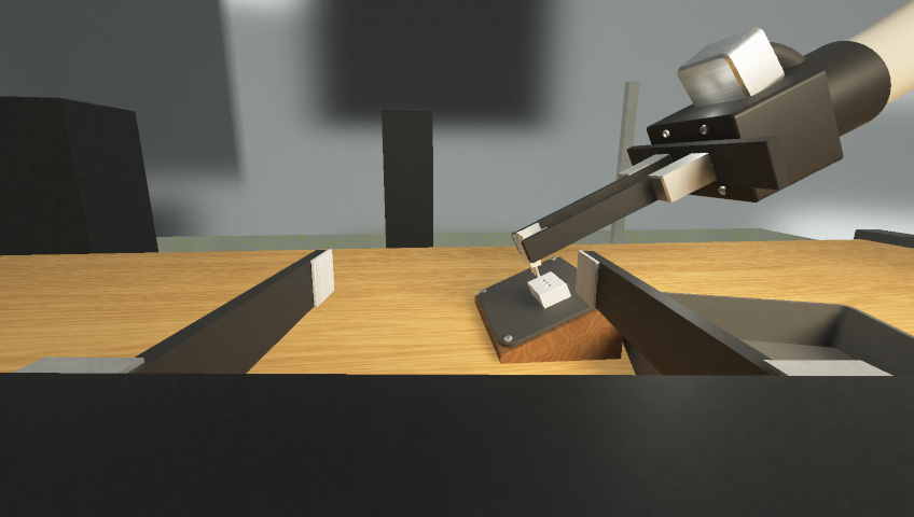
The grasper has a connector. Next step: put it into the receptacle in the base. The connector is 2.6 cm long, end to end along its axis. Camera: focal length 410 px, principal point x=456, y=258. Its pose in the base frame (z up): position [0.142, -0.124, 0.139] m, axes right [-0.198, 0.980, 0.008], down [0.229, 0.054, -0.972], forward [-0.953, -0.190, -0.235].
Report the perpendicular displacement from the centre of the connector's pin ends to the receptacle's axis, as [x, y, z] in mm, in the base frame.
[0.4, 3.2, 1.3]
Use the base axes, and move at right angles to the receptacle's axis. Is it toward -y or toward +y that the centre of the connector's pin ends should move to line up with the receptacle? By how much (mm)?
+y, 3.2 mm
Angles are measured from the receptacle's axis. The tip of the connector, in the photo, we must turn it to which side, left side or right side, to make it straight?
right
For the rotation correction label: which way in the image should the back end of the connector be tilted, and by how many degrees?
Left, 6.4°
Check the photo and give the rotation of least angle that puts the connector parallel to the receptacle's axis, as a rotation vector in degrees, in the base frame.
[6, 2, 0]
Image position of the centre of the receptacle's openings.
x=545, y=283
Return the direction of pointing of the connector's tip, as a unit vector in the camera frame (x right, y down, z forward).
[0.30, 0.92, 0.26]
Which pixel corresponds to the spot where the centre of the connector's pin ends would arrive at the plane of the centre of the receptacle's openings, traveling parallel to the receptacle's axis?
x=540, y=284
